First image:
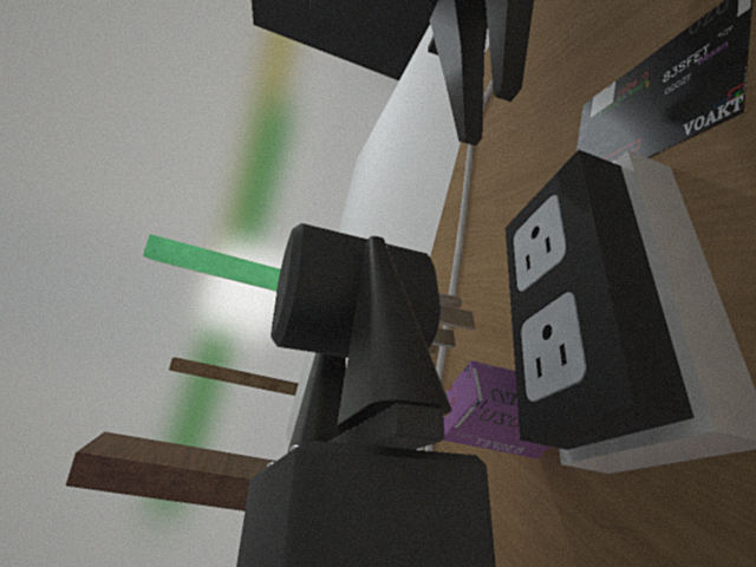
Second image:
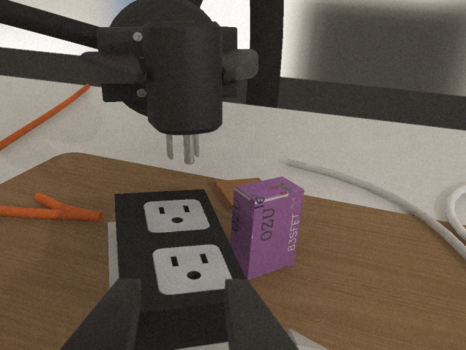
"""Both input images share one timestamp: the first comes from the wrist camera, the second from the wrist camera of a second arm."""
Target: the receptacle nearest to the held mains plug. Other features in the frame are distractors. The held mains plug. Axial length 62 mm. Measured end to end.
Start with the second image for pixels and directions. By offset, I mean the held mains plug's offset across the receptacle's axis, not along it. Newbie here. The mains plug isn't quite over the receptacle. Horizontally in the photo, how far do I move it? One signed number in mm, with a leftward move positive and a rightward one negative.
+4.5 mm
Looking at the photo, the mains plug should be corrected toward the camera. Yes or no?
No
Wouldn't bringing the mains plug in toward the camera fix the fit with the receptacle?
No
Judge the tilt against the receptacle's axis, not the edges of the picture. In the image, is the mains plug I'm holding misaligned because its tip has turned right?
Yes
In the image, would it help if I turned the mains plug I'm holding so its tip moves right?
No
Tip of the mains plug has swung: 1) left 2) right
2
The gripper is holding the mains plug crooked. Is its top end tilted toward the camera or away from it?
away
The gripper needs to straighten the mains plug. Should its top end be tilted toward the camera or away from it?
toward
